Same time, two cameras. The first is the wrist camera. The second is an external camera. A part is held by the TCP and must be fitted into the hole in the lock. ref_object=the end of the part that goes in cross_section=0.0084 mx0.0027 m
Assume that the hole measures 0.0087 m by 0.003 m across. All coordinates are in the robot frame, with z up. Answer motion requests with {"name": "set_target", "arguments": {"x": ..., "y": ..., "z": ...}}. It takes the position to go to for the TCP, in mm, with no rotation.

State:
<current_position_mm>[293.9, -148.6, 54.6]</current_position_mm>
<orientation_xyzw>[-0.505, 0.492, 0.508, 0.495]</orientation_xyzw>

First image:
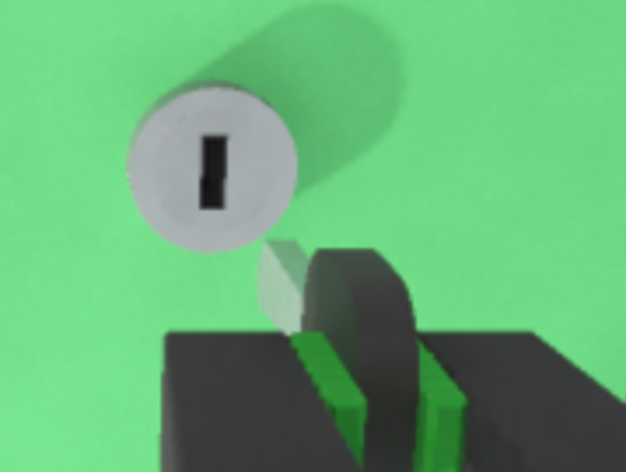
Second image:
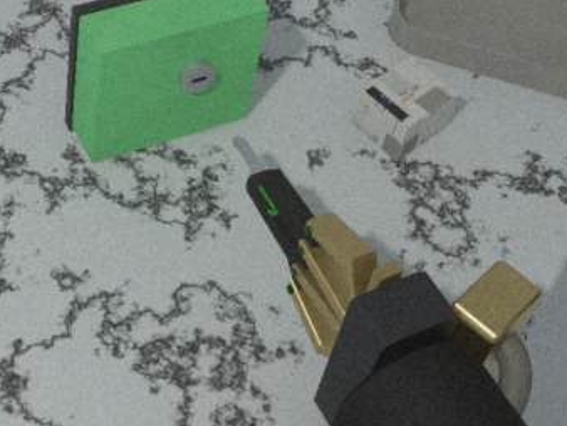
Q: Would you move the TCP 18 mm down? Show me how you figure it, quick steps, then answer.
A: Now at [293.9, -148.6, 54.6]
Move by [0.0, 0.0, -18.0]
x: 293.9 + 0.0 = 293.9
y: -148.6 + 0.0 = -148.6
z: 54.6 - 18.0 = 36.6
Answer: {"name": "set_target", "arguments": {"x": 293.9, "y": -148.6, "z": 36.6}}
